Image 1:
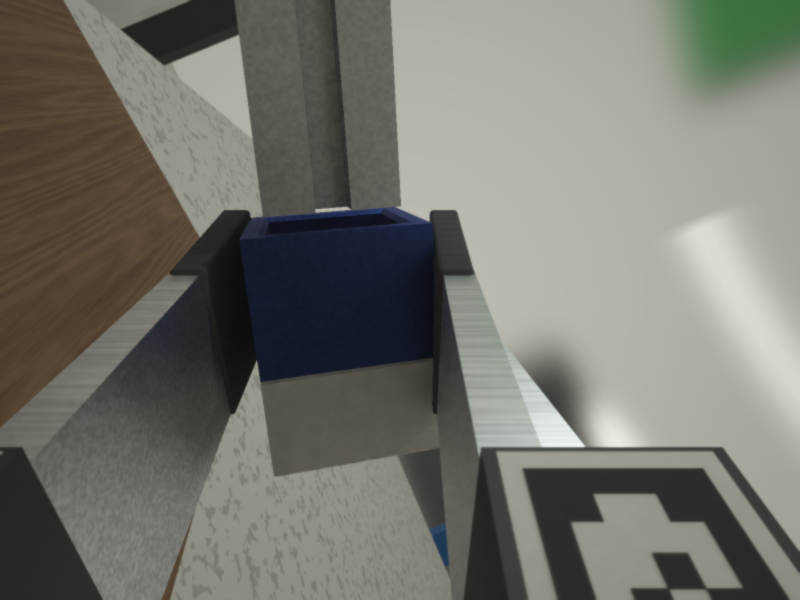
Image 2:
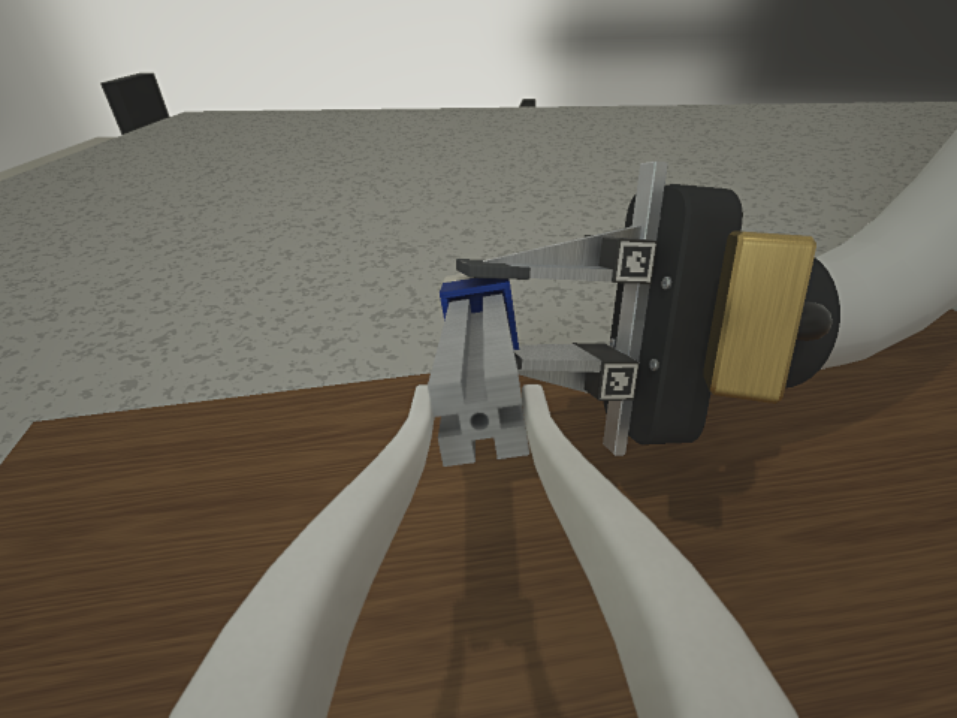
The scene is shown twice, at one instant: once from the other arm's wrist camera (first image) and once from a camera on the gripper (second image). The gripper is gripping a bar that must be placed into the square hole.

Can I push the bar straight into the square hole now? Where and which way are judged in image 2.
Yes. It's lined up and straight, so slide it straight in.

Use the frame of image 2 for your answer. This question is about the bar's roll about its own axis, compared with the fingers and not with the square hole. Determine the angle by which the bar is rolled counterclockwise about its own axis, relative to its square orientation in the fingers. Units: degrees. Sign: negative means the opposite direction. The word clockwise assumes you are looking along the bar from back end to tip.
9
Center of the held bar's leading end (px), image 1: (328,205)
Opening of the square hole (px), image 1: (330,219)
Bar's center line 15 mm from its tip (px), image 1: (318,107)
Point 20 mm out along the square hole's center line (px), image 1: (318,89)
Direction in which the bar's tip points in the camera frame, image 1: [0.05, 0.96, 0.28]
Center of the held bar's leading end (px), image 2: (480,323)
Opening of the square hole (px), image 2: (479,321)
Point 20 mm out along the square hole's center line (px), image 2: (479,335)
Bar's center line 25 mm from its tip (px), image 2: (479,342)
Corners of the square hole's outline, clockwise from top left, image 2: (448,299), (502,291), (510,343), (457,351)
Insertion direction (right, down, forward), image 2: [0.00, -0.31, 0.95]
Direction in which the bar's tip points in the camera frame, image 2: [0.00, -0.31, 0.95]
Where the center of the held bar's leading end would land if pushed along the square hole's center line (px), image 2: (480,322)
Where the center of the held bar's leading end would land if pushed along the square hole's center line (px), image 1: (329,220)

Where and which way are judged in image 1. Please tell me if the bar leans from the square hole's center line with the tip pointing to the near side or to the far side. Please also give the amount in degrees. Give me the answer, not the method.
0 degrees
